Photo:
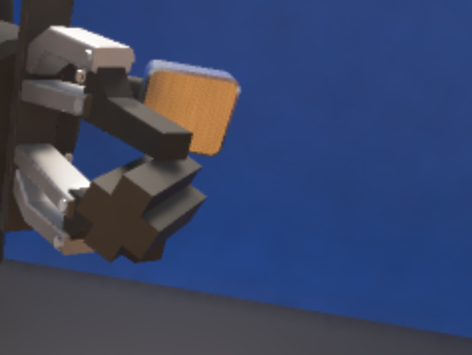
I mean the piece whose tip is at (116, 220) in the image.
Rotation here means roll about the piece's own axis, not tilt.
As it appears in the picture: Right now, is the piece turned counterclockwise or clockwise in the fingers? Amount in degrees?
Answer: Clockwise, 20 deg
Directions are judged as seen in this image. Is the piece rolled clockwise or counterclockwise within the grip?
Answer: Clockwise
